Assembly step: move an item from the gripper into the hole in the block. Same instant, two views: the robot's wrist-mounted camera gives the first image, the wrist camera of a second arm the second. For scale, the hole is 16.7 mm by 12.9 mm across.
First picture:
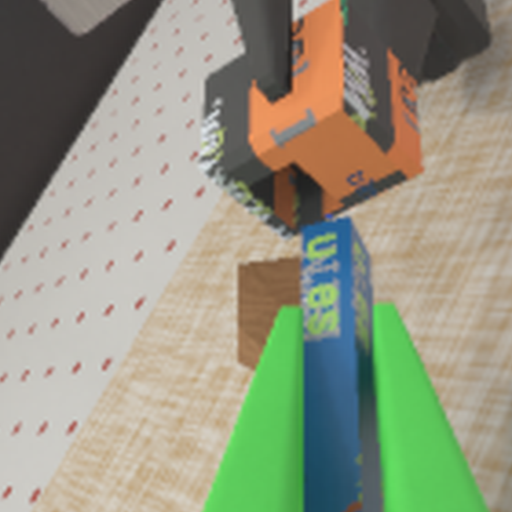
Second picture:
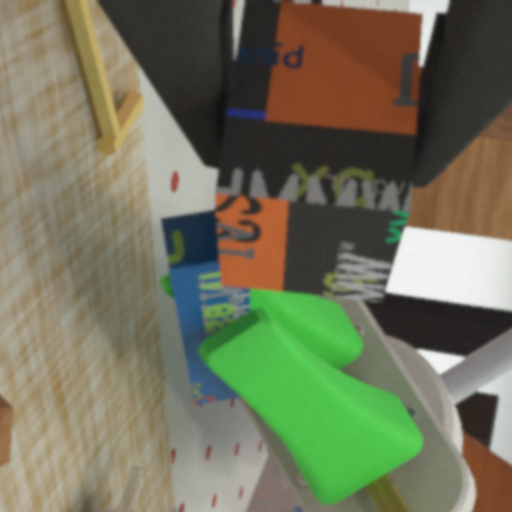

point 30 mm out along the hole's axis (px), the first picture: (294, 313)
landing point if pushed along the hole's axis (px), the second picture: (204, 236)
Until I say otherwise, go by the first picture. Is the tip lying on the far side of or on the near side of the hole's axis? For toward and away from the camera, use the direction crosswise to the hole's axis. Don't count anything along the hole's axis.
far side
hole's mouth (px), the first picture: (294, 197)
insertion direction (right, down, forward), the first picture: [-0.03, -0.82, 0.57]
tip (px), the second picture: (204, 236)
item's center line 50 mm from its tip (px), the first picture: (343, 441)
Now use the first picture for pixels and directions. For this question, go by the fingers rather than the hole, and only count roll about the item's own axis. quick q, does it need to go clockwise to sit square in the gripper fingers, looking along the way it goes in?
yes
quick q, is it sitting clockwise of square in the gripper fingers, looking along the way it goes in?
no
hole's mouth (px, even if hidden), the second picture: (296, 239)
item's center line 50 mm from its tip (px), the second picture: (215, 347)
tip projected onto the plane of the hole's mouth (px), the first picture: (336, 241)
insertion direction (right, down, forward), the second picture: [-0.02, -0.34, -0.94]
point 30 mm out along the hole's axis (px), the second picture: (289, 312)
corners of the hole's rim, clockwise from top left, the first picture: (244, 187), (294, 160), (343, 206), (295, 230)
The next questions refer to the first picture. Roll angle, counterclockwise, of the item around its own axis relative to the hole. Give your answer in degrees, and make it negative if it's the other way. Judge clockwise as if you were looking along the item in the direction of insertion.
-17
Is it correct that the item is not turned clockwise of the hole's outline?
No
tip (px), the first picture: (336, 241)
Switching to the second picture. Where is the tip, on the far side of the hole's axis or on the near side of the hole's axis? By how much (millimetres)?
far side, 0.8 mm
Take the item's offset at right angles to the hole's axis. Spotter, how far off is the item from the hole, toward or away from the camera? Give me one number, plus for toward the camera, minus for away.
-0.8 mm
